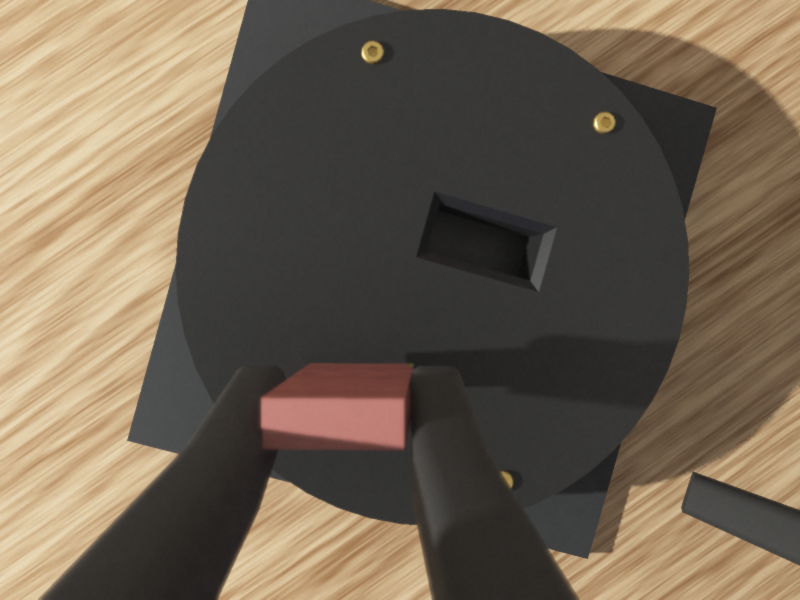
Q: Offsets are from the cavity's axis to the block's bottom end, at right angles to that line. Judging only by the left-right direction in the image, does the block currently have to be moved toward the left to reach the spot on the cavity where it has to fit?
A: No

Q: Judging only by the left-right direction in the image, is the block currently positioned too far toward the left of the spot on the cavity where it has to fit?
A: Yes

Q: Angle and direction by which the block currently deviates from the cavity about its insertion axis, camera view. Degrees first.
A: 16° counterclockwise

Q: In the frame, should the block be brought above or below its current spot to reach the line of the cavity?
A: Above

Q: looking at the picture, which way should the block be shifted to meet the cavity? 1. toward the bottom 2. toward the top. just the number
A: 2

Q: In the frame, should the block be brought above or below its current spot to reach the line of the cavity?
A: Above

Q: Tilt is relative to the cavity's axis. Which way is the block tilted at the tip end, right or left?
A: Right

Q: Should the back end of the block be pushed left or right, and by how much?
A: Right, 7°

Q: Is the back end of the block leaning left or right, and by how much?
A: Left, 7°
